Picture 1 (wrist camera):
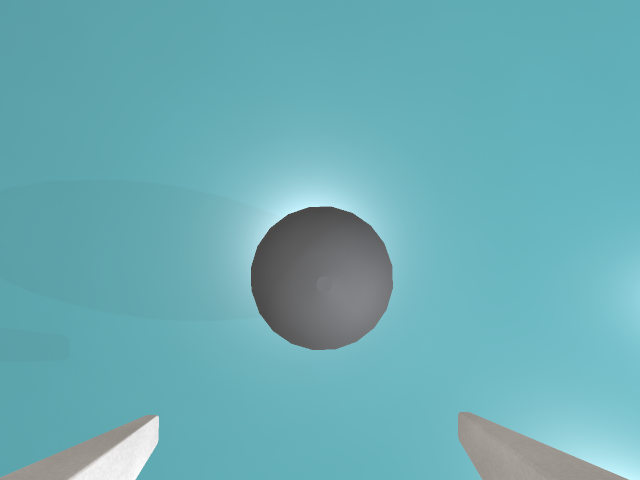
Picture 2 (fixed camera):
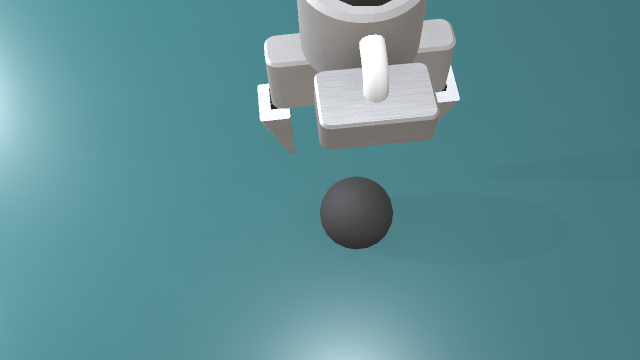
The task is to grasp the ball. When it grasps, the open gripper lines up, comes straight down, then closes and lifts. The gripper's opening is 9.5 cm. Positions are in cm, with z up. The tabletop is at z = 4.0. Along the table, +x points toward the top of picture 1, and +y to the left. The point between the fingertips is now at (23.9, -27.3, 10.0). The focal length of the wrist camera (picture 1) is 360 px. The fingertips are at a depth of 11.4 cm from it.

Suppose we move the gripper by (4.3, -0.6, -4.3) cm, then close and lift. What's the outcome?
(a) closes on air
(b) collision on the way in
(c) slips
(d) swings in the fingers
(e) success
e
